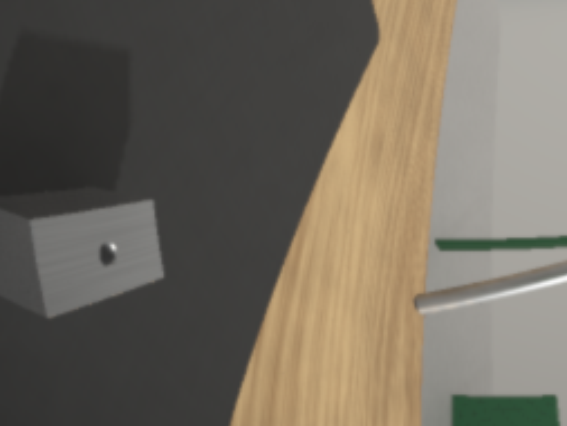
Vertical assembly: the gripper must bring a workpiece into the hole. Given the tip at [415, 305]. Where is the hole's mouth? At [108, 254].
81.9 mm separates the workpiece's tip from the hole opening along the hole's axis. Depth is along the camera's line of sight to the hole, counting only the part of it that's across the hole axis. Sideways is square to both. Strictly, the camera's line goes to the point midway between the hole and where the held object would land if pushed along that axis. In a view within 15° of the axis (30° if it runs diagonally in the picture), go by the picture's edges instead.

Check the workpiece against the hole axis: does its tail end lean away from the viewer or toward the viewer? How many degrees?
4° away

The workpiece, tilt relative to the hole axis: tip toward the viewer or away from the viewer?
Toward
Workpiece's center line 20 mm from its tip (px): [515, 284]
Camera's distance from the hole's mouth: 16.9 cm
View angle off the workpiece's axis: 76°
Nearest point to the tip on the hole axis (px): [416, 303]
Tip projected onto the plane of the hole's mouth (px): [106, 255]
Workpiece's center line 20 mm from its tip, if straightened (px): [518, 306]
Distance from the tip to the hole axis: 0.7 mm
